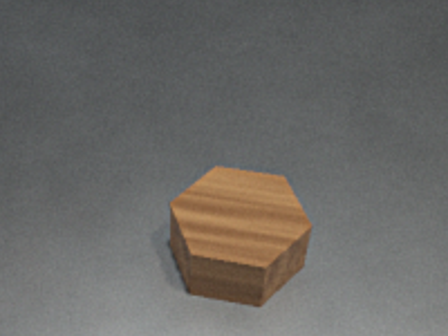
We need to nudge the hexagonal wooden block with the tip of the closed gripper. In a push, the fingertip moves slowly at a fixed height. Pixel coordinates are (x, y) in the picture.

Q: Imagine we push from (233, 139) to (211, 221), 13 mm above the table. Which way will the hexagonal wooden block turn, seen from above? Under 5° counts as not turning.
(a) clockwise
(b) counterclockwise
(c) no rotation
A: b

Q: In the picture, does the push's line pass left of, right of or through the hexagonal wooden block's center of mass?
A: Left of it

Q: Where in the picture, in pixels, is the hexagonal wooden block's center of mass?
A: (237, 235)

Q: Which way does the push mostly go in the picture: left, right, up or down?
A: down
